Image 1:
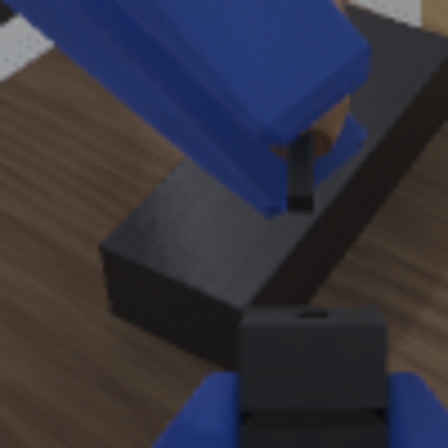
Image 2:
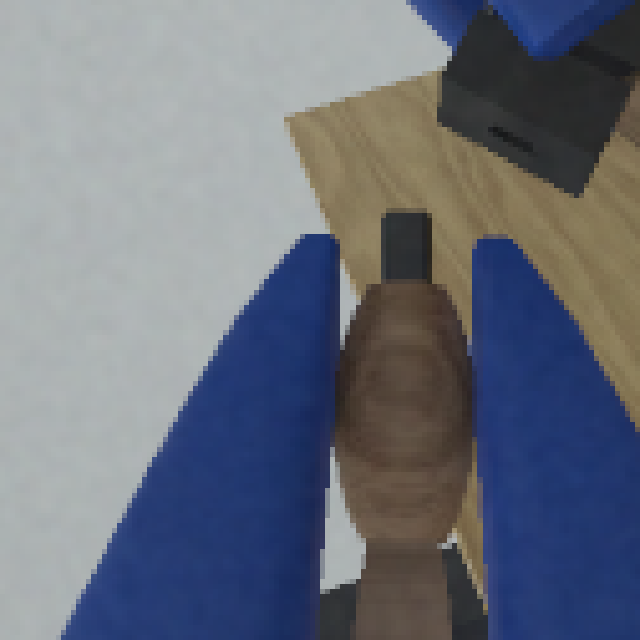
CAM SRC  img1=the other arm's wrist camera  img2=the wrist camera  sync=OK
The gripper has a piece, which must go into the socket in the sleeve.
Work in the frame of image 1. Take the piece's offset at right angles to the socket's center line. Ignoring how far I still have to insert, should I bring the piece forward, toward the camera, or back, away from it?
I should bring it back.
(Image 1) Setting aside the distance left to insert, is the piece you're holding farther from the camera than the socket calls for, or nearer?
Nearer
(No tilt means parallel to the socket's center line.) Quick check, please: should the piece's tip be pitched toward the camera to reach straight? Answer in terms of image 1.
No
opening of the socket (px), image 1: x=312, y=314
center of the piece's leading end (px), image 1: x=299, y=204
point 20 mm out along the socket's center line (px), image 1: x=312, y=130
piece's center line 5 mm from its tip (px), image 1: x=299, y=162
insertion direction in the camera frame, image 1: [0.00, 0.99, -0.14]
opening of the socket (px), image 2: x=512, y=139
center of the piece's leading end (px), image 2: x=407, y=213
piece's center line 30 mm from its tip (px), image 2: x=403, y=557
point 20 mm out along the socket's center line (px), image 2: x=417, y=318
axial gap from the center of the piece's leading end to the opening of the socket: 12 mm
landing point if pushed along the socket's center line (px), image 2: x=464, y=109
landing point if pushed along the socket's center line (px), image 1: x=299, y=321
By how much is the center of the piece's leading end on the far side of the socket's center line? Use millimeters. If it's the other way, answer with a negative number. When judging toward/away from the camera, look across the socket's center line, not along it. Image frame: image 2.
-1
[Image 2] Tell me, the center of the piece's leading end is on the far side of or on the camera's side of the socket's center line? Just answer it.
camera's side
